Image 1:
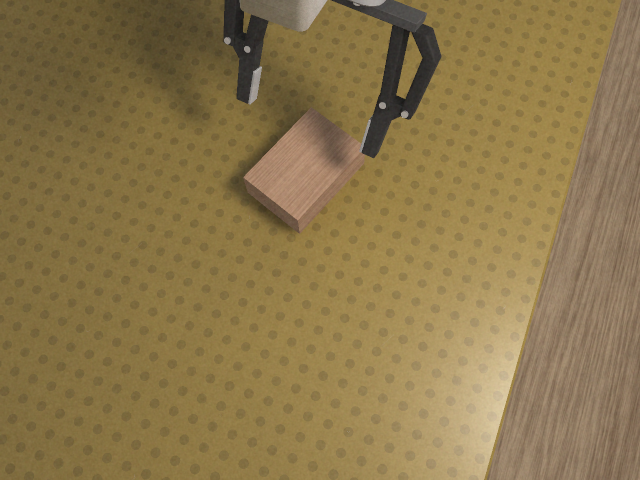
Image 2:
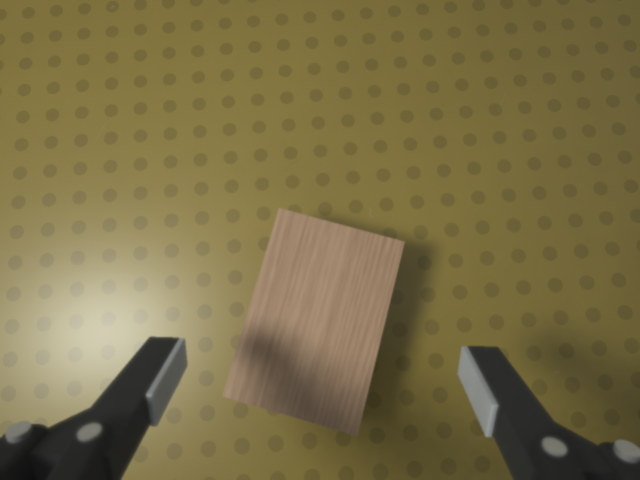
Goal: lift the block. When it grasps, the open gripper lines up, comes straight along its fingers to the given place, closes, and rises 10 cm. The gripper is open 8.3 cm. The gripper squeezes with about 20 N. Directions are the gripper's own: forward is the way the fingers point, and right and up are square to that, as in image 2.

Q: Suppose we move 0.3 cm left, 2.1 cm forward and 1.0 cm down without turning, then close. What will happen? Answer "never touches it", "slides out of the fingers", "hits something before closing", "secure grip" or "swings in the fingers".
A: never touches it

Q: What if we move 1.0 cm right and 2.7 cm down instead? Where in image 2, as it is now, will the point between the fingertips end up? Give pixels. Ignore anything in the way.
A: [351, 426]

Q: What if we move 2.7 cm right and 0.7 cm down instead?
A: [410, 378]

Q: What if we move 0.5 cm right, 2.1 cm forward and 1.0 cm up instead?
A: [338, 294]

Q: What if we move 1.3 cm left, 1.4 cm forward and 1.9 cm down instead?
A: [284, 376]

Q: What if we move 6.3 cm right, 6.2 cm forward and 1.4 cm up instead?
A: [472, 245]
